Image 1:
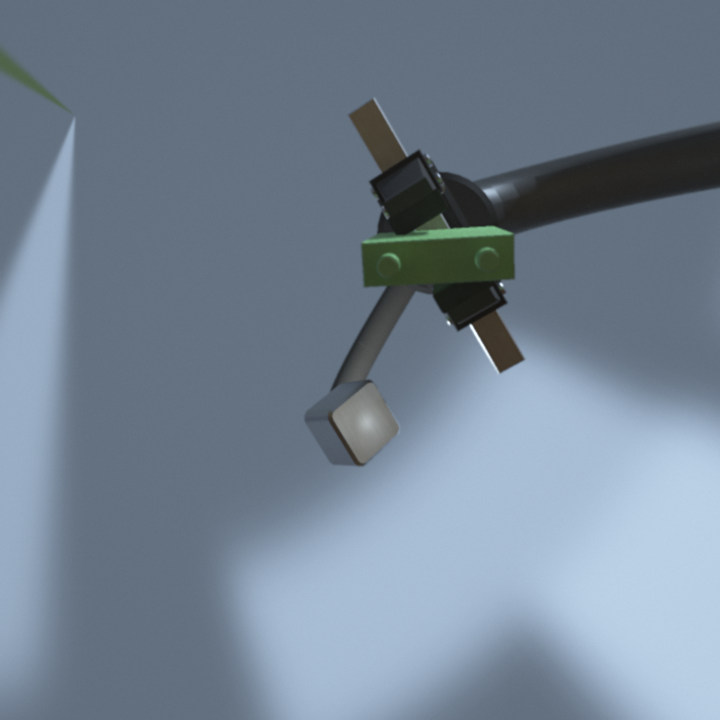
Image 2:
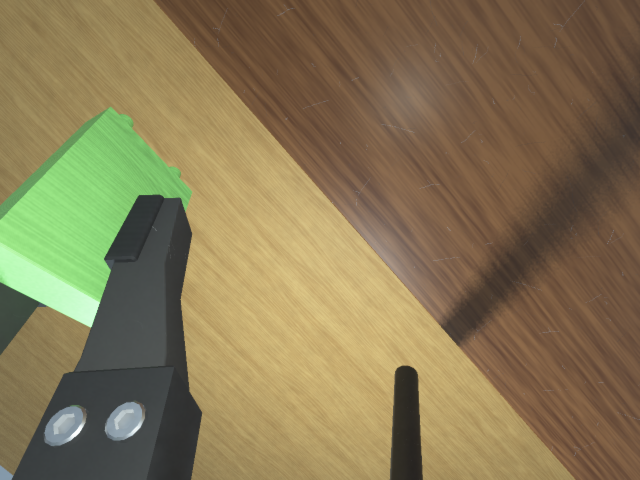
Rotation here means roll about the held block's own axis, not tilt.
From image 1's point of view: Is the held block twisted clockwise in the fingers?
Yes

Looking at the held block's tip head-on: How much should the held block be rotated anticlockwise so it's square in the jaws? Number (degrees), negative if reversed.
28

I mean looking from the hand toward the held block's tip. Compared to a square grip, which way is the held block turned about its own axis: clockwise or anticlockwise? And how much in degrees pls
Anticlockwise, 28°
